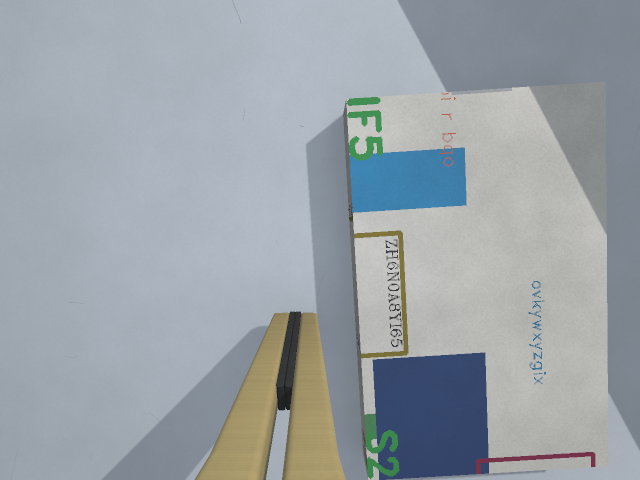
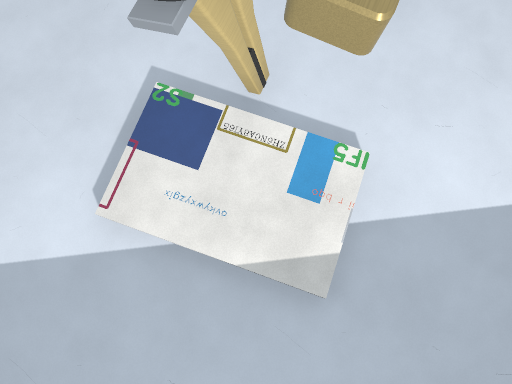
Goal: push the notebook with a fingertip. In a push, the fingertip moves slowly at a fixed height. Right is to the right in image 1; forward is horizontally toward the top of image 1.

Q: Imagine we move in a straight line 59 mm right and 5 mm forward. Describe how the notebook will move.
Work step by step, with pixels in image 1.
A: The push goes from (295, 320) to (441, 308).
In image 1, it goes mostly right.
The center of mass is at (472, 285).
The push's line passes below the center of mass.
Pushing right, below the center of mass, turns it counterclockwise.
Answer: It slides, and turns counterclockwise by about 10° (seen from above).
